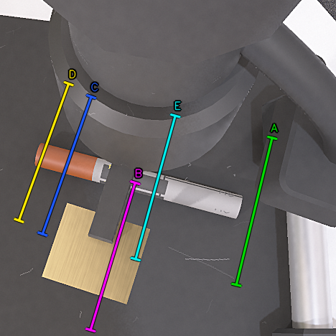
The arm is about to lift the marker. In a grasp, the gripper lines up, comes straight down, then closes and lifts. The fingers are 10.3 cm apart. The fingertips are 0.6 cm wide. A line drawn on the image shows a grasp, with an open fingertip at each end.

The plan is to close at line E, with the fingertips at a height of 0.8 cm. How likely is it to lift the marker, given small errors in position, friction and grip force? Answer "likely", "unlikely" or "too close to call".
likely
